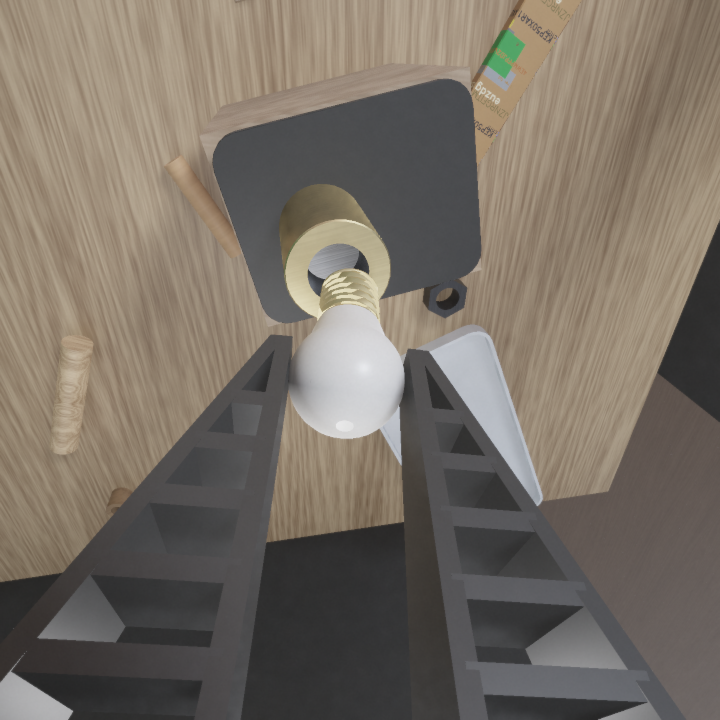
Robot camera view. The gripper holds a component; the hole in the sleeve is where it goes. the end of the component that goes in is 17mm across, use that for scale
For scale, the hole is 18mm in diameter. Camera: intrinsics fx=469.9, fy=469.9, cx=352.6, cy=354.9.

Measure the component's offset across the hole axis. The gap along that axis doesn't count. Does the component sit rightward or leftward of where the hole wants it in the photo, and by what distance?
Rightward, 1.2 mm

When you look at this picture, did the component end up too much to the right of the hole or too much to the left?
right

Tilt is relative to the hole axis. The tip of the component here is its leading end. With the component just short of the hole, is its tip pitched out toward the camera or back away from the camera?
Out toward the camera

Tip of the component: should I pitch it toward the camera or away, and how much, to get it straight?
Away, 8.2°

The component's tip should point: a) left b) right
a

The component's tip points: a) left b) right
b

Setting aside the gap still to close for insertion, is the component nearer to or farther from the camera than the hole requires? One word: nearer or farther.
farther

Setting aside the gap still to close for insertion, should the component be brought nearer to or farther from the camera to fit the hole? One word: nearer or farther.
nearer

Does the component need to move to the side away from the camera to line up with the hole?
No
